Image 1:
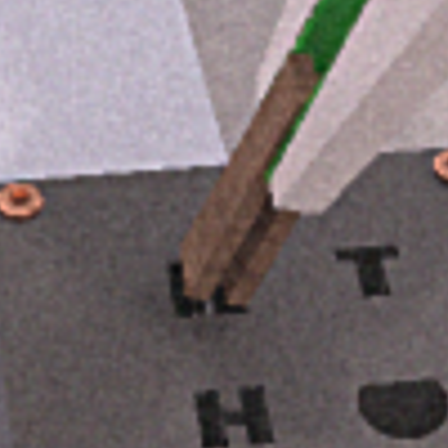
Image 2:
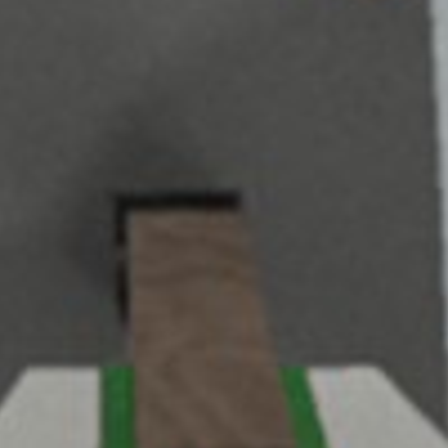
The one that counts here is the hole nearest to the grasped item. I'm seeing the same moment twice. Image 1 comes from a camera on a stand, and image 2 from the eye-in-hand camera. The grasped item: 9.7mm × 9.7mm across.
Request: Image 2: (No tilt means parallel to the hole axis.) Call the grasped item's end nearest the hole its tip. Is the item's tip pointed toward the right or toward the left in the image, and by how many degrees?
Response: Toward the right, 2°
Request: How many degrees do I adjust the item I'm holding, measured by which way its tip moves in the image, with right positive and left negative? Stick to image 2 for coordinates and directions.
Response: -2°
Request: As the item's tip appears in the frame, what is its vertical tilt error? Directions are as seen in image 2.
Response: Tip tilted up
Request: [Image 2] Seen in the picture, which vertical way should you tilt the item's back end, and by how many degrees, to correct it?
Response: Up, 18°
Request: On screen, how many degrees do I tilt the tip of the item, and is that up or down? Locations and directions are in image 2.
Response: 18°, down
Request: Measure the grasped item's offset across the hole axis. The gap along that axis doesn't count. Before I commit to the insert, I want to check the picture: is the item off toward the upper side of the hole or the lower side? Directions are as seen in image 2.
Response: It's off toward the lower side in the picture.
